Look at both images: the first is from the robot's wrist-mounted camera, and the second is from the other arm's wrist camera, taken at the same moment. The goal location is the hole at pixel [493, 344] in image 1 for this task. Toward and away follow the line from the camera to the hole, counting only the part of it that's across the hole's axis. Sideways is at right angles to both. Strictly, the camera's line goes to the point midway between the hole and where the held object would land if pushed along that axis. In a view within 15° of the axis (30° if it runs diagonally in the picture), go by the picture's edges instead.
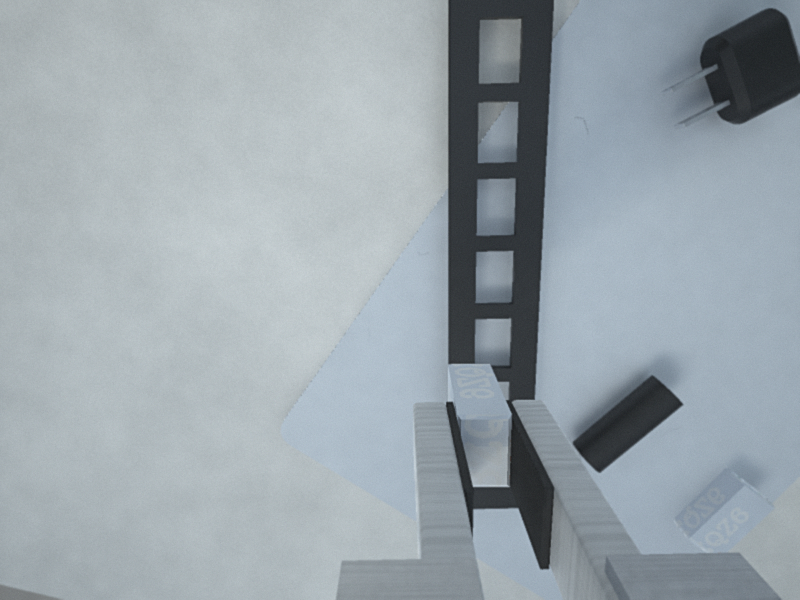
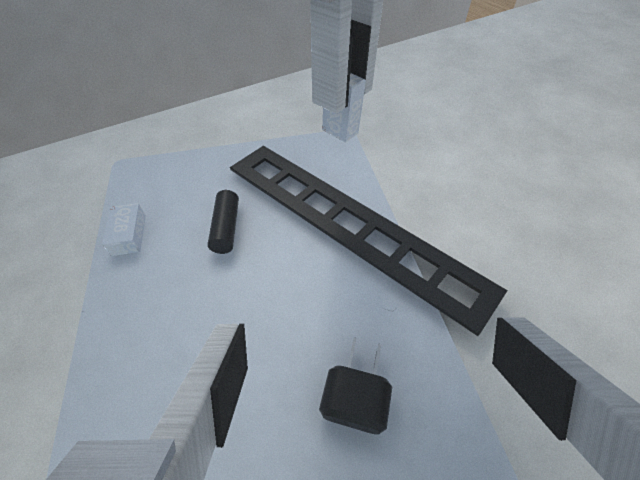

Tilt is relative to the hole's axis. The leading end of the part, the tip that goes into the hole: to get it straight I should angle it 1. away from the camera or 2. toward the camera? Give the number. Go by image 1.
2
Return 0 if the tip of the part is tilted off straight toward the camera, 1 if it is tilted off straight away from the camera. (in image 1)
1
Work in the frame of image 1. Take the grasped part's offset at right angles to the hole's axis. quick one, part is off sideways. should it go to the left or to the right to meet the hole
to the right
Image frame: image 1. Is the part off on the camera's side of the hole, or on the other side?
the camera's side
